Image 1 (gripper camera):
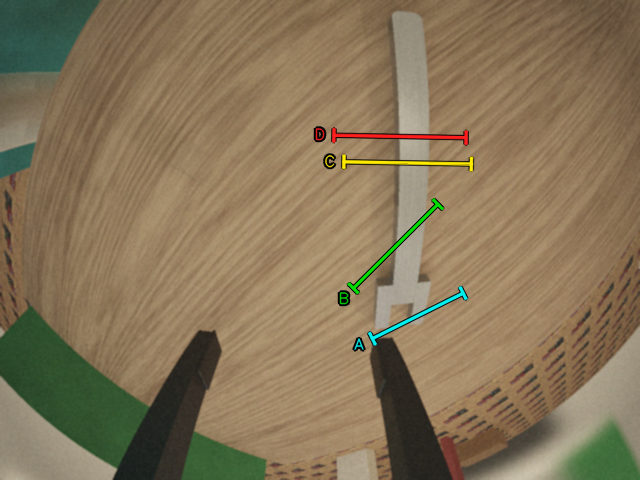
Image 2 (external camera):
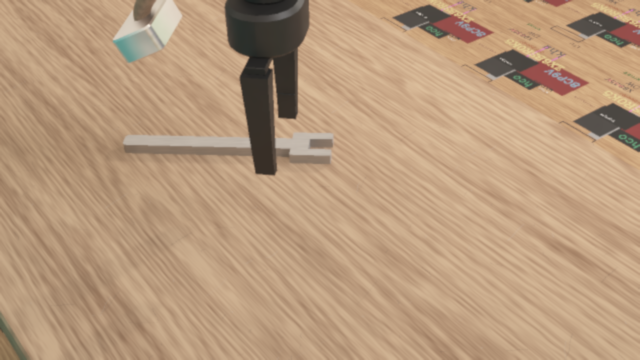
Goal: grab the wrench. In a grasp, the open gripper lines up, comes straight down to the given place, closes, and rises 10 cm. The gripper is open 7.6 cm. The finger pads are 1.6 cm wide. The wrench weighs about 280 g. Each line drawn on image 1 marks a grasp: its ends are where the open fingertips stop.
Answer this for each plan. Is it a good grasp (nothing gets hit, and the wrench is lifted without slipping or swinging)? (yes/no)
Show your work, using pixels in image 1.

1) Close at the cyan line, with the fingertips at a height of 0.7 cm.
Open fingertips: (372, 338) and (463, 293)
Way in: clear.
The fingers overlap it by 0.3 cm from their tips.
Width at the pads: 1.4 cm
Once gripped, the pads press on it about 15° from head-on.
Weight: about 280 g
Center of mass: (409, 204), 8.6 cm horizontally from the middle of where it's gripped
That's more twist than the pads can resist.
Answer: no
